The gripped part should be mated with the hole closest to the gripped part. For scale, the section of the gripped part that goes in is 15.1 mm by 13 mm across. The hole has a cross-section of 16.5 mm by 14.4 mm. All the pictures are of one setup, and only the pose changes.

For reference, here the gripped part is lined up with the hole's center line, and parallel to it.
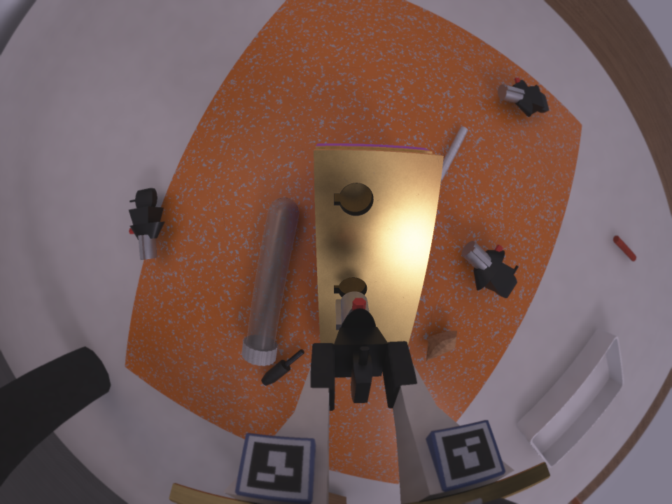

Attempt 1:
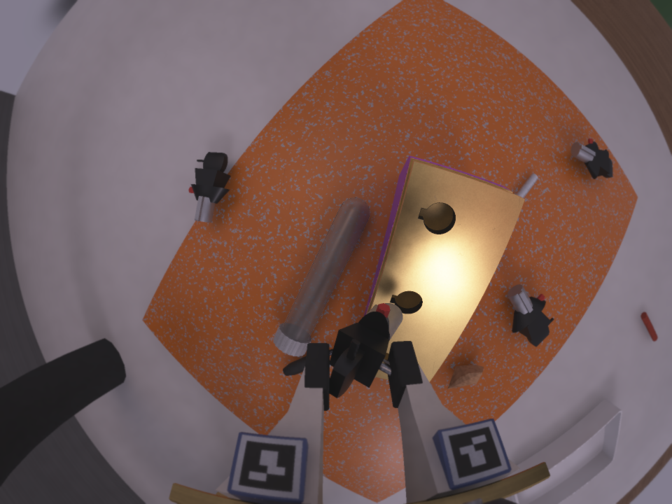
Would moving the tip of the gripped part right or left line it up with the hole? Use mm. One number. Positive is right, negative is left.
9.0

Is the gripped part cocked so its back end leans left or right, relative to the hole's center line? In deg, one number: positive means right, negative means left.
-19

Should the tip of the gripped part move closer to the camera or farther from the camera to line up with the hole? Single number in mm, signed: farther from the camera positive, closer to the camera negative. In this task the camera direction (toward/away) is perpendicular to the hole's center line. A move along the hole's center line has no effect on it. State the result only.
2.2

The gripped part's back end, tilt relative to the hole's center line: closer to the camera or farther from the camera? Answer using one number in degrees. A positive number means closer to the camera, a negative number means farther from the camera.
8

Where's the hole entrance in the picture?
(408, 302)

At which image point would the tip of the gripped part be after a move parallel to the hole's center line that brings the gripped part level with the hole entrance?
(391, 299)

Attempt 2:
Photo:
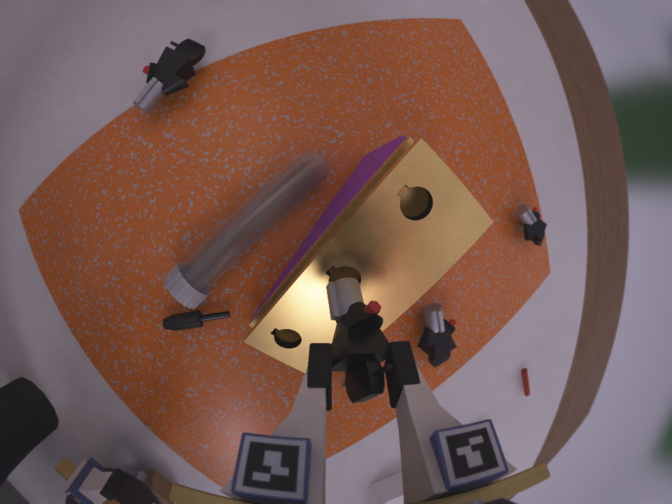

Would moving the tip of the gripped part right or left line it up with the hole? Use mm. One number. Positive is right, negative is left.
0.4

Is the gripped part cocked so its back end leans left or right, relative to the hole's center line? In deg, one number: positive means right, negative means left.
2

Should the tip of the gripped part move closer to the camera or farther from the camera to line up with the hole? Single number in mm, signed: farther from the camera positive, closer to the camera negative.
-0.4

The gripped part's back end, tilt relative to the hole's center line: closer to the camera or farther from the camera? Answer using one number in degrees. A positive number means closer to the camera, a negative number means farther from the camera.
-23

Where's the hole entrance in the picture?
(345, 280)

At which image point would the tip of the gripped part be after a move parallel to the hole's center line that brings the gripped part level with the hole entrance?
(344, 281)

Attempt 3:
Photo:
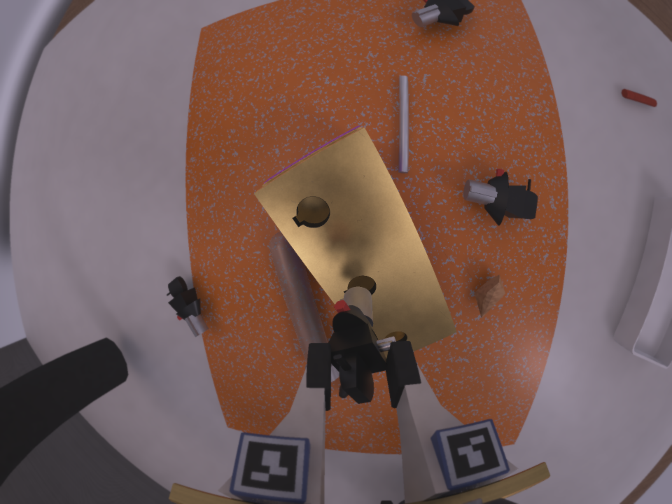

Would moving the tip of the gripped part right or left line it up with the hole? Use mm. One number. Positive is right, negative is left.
2.7

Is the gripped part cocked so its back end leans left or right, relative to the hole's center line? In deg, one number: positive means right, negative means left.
-5

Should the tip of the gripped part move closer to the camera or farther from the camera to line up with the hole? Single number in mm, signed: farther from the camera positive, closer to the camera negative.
3.8

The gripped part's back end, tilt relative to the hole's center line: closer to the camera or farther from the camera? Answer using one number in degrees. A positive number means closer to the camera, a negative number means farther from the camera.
-5

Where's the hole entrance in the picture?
(362, 287)

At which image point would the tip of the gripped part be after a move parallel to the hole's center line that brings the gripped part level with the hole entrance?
(355, 282)

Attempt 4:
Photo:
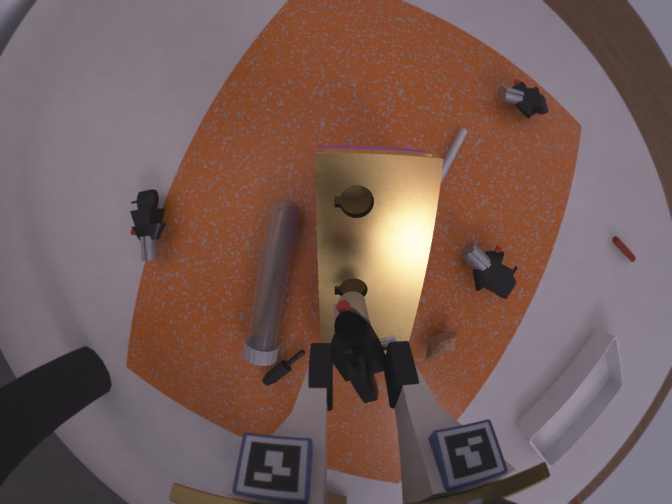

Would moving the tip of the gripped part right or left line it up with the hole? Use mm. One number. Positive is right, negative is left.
1.3

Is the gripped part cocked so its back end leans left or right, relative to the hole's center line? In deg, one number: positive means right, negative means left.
3

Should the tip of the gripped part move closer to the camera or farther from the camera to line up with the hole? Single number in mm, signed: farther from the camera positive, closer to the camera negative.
1.5

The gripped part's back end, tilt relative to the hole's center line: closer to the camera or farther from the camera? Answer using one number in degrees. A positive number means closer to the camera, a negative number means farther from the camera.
0

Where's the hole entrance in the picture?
(353, 290)

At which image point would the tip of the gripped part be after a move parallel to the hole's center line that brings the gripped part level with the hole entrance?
(350, 288)

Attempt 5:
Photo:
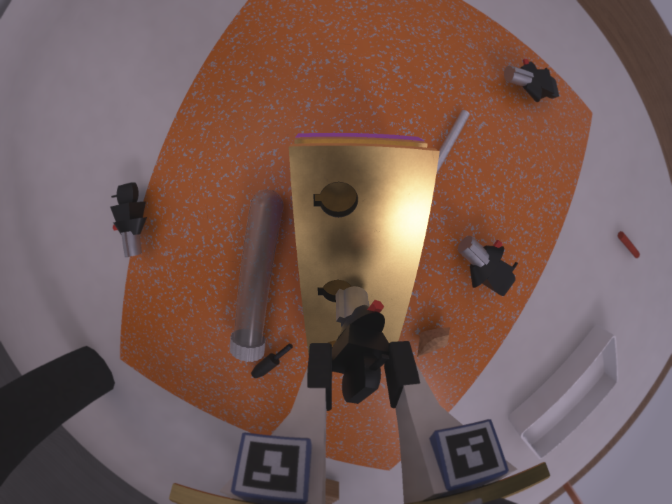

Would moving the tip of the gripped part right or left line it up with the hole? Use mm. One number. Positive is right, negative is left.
-7.6

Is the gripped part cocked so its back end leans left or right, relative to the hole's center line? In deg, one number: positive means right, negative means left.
0

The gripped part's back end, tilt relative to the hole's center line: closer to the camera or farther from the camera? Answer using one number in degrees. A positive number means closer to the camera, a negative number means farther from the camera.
0

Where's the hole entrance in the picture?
(337, 291)

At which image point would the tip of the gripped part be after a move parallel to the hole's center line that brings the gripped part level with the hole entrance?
(353, 290)

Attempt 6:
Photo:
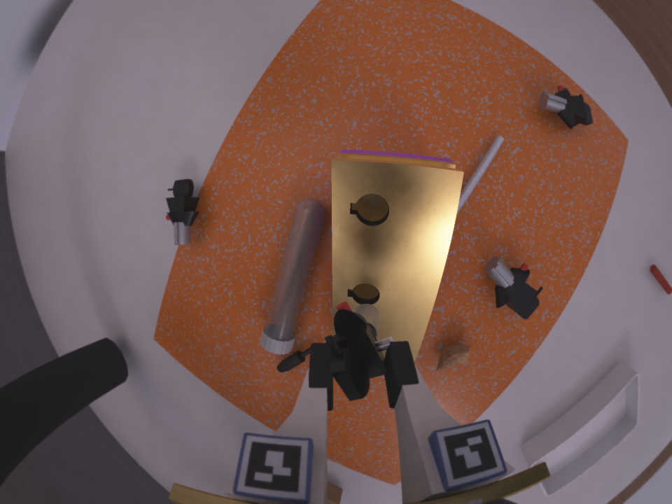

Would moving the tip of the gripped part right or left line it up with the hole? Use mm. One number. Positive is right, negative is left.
-2.0

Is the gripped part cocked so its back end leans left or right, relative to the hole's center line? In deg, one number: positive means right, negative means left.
-3

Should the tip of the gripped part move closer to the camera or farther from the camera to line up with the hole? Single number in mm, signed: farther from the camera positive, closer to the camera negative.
-2.1

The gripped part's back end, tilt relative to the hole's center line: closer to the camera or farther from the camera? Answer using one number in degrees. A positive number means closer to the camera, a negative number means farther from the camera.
15

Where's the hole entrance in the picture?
(365, 294)

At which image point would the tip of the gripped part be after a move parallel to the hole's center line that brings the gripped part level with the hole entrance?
(369, 298)

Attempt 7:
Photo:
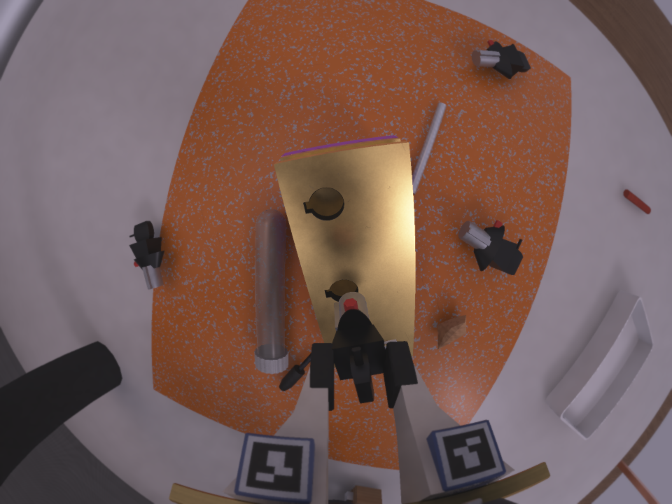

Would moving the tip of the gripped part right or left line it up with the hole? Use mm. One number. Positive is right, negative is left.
-3.7

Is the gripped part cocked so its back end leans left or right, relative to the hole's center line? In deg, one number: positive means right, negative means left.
2

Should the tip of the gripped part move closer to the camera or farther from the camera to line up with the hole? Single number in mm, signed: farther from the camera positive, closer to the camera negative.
0.5

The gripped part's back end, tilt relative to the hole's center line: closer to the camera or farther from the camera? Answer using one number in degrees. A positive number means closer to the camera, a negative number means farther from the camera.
2

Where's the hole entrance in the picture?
(343, 291)

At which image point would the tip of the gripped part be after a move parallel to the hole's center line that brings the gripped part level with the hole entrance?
(351, 290)
